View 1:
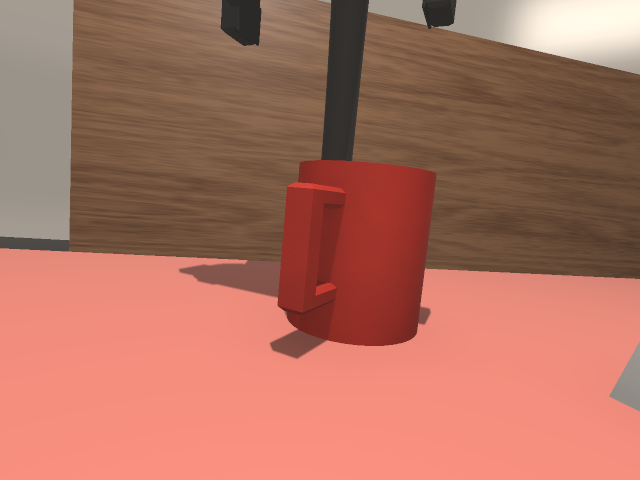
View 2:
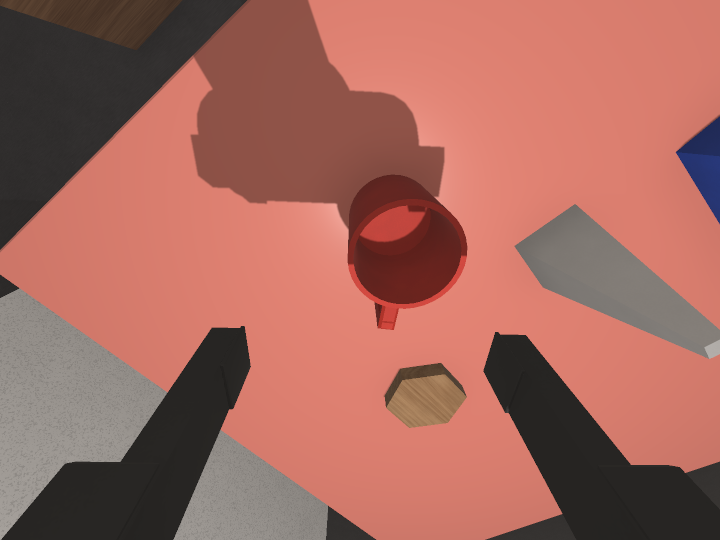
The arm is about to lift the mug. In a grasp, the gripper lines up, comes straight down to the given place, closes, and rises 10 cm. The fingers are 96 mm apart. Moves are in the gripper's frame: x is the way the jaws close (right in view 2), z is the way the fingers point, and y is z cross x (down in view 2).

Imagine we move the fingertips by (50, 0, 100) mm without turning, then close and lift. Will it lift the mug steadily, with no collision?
No
